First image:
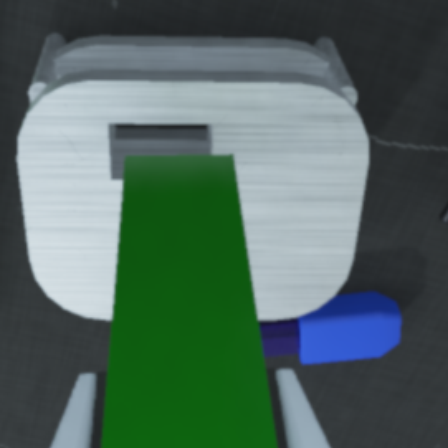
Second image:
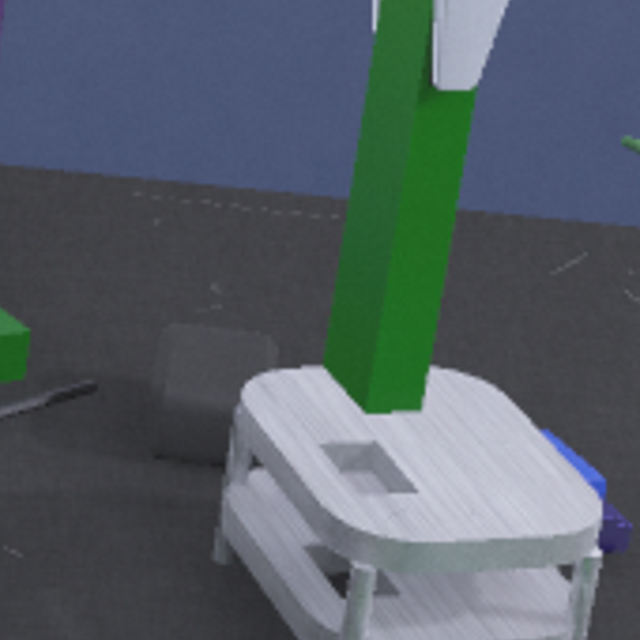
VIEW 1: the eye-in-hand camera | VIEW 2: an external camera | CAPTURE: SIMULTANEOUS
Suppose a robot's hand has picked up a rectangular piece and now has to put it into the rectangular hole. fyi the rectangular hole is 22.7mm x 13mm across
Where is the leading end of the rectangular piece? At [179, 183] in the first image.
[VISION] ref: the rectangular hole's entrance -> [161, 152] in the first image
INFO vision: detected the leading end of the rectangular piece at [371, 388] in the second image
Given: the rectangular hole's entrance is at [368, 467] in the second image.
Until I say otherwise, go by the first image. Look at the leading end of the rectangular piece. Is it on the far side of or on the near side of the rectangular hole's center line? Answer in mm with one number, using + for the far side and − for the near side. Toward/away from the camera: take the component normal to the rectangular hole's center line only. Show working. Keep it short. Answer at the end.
The first image: tip at [179, 183], rectangular hole at [161, 152]
The second image: tip at [371, 388], rectangular hole at [368, 467]
Let g be the gap along the axis, d the offset away from the first image's camera, and s the offset to the right in the first image
s ≈ 3.9 mm
In the first image it looks 5.9 mm out along the axis: 0.4 g + 0.92 d - 0.02 s = 5.9
In the second image it looks 15.4 mm out along the axis: 0.9 g + 0.19 d + 0.38 s = 15.4
Solving: g = 15.5 mm, d = -0.2 mm
=> -0.2
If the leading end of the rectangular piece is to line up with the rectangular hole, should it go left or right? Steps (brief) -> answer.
Tip at [179, 183], rectangular hole at [161, 152]
Gap along the axis ≈ 15.5 mm
Pushed straight in, it lands at [178, 152]
Its miss has a component of 17.6 px right
Scale that way ≈ 4.55 px/mm
Offset = 17.6 / 4.55 = 3.9 mm
=> left
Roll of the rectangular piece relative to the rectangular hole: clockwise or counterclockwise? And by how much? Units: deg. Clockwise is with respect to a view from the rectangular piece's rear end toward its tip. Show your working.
Across its tip, its midline runs from [126, 184] to [232, 182]
Matched to the rectangular hole, that would run from [126, 183] to [232, 183]
So it's rolled about 1° counterclockwise
=> counterclockwise, 1°
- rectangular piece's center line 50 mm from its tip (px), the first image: [184, 320]
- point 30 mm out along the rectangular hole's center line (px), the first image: [160, 217]
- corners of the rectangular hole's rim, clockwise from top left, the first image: [107, 123], [213, 124], [211, 181], [110, 180]
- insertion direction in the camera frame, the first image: [-0.04, -0.66, 0.75]
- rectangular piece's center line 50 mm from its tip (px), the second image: [410, 154]
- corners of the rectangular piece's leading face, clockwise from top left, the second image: [322, 366], [377, 364], [421, 411], [365, 414]
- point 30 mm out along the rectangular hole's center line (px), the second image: [391, 330]
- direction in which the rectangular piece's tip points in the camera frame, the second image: [-0.17, 0.93, 0.32]
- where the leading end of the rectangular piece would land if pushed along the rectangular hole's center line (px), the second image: [360, 459]
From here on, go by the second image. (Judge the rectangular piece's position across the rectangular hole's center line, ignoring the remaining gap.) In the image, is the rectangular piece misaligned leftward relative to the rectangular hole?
Yes
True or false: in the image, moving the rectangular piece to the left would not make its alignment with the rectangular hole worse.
False
